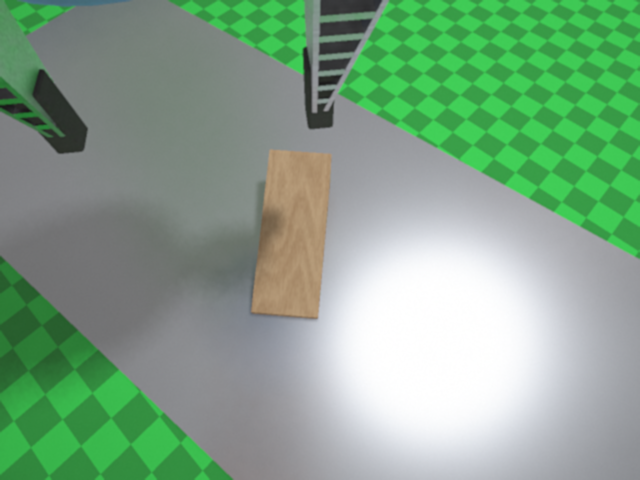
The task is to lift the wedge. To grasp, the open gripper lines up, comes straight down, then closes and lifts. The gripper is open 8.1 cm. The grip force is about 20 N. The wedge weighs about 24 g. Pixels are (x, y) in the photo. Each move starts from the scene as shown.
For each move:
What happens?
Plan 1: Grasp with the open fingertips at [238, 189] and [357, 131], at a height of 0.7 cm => It slips out as the fingers close.
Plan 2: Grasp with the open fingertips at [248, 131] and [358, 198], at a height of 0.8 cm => It slips out as the fingers close.
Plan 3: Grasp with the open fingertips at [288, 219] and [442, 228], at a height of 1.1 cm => A finger hits the wedge on the way in.
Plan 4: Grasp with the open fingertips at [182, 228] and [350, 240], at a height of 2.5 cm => The fingers miss it, and close on air.
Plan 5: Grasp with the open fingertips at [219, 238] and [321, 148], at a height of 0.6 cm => It slips out as the fingers close.
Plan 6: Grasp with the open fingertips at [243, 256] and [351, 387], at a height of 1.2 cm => A finger catches its edge, and pushes it aside.
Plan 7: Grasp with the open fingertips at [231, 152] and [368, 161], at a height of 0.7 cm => The fingers miss it, and close on air.
